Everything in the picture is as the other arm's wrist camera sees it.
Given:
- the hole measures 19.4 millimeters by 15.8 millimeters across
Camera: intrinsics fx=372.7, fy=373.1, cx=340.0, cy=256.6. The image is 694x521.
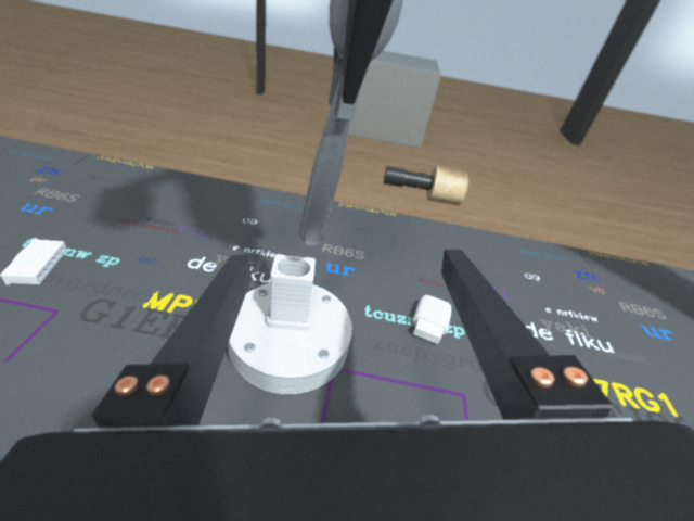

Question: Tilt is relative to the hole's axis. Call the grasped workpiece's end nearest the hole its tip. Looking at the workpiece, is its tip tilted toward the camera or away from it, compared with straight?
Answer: toward

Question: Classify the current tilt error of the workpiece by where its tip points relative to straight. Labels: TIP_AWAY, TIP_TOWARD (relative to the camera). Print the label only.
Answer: TIP_TOWARD

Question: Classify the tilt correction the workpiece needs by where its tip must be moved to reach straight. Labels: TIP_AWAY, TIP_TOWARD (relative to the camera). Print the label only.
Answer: TIP_AWAY

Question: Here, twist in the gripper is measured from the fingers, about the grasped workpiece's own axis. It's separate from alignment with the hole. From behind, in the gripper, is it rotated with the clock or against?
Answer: with

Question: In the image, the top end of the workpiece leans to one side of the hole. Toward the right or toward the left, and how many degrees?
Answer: Toward the right, 6°

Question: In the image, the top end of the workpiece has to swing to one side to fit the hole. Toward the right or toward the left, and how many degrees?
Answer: Toward the left, 6°

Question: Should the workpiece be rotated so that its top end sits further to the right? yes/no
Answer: no

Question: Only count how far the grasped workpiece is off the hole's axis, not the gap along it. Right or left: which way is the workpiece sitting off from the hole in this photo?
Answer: right

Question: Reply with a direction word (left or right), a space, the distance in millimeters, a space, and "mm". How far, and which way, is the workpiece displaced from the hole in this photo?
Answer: right 7 mm

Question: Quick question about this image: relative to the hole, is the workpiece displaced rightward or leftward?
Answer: It's displaced rightward.

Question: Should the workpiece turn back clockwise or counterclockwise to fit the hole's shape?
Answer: clockwise

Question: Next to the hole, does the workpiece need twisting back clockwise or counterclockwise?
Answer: clockwise
